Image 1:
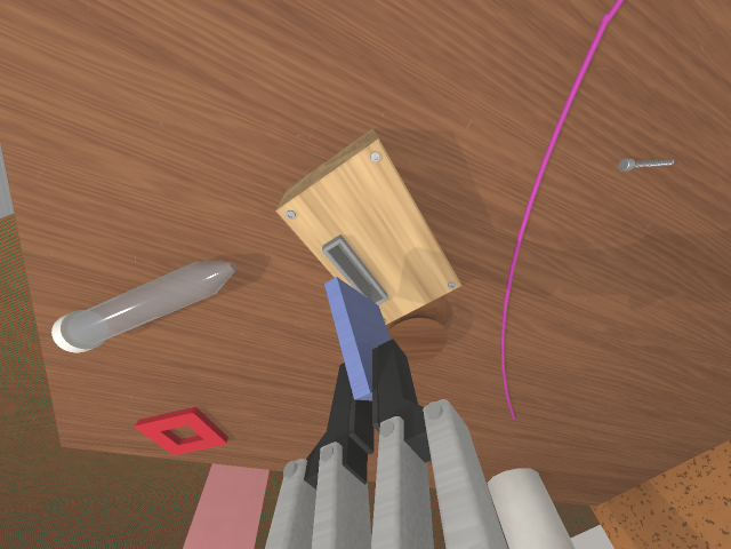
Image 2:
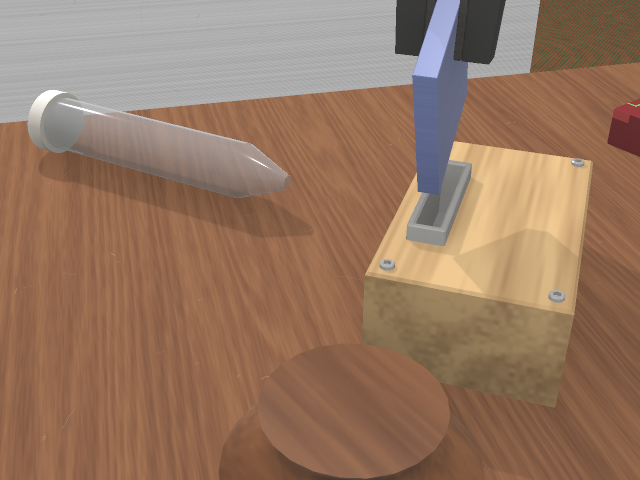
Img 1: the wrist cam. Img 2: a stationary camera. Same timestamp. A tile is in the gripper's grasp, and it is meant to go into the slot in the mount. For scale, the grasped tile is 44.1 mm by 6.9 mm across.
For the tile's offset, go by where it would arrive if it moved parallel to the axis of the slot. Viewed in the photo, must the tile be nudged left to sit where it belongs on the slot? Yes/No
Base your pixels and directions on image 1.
No
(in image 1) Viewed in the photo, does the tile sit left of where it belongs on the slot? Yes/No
Yes
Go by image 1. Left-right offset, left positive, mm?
2 mm
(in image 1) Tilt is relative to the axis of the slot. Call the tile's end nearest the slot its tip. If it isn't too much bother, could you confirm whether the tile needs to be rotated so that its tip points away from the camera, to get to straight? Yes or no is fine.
Yes
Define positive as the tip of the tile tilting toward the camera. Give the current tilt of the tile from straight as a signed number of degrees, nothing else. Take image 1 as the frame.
22
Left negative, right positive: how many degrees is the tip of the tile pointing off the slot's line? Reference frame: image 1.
-13°
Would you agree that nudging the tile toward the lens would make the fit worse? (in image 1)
Yes
